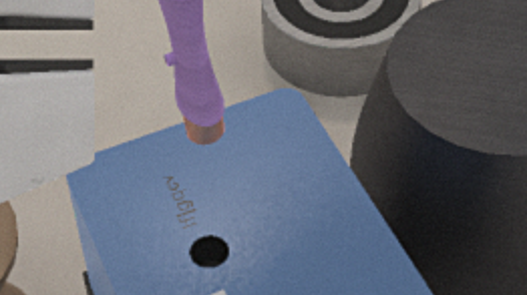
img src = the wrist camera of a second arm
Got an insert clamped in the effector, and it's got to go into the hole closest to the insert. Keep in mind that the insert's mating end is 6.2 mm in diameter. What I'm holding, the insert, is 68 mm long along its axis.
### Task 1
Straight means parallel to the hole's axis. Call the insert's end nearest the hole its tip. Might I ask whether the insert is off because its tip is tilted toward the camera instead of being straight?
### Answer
No
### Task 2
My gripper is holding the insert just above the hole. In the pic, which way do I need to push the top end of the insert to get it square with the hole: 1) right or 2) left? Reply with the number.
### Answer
1
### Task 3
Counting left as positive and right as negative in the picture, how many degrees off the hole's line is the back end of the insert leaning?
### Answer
4°
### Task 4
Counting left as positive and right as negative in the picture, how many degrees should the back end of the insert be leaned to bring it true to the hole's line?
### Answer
-4°
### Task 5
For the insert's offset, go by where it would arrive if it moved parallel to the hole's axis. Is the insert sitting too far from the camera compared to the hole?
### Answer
Yes
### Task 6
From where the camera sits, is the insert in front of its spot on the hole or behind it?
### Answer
behind
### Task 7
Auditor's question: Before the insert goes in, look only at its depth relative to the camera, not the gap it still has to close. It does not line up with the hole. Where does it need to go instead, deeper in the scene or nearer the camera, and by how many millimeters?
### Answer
Nearer the camera, 3.5 mm
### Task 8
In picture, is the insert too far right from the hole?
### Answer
Yes
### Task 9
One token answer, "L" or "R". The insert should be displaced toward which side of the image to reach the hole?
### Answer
L
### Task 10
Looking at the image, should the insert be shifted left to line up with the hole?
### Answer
Yes
